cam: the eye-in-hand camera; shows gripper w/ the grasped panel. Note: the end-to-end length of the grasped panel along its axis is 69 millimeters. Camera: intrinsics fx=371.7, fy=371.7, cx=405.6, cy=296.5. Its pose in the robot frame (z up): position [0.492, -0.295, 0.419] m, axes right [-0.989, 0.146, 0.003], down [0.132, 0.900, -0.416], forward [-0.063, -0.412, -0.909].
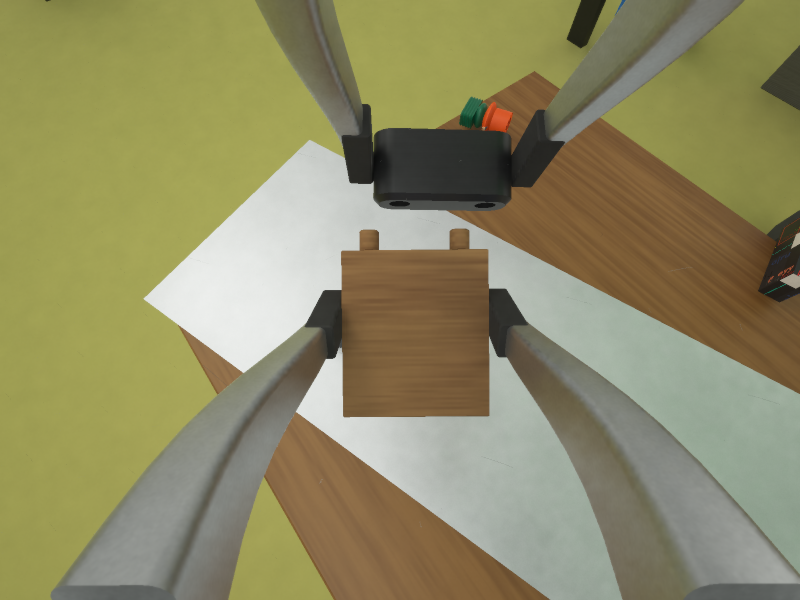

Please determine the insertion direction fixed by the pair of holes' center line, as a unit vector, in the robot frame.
[-0.14, -0.90, 0.40]
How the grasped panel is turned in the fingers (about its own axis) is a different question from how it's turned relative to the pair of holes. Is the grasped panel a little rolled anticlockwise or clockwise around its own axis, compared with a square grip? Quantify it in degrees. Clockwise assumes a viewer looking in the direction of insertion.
0°
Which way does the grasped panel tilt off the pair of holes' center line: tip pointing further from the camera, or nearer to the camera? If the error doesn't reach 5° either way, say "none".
none
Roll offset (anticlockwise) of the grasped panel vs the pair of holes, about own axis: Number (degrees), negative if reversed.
+4
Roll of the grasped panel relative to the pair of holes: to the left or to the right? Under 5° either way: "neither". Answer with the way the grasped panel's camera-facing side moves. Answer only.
neither
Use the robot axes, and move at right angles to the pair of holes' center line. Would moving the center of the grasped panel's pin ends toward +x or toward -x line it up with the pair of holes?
-x
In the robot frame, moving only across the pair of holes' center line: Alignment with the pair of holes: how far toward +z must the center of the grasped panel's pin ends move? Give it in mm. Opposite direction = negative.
-6.5
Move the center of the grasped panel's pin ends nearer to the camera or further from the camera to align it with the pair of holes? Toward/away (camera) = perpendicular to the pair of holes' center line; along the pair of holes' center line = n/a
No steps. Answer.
further
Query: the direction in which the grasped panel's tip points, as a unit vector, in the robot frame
[-0.12, -0.90, 0.43]
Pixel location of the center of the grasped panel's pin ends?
[414, 230]
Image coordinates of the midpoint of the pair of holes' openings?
[442, 204]
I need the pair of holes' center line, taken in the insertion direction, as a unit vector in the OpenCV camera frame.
[0.00, -1.00, 0.01]
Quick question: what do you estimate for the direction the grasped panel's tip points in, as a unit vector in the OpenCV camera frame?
[-0.01, -1.00, -0.01]
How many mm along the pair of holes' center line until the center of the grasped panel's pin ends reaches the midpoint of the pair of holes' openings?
11.7 mm
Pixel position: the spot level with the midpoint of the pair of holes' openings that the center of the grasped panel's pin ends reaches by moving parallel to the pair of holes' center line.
[414, 199]
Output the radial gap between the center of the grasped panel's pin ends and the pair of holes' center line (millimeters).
13.5 mm
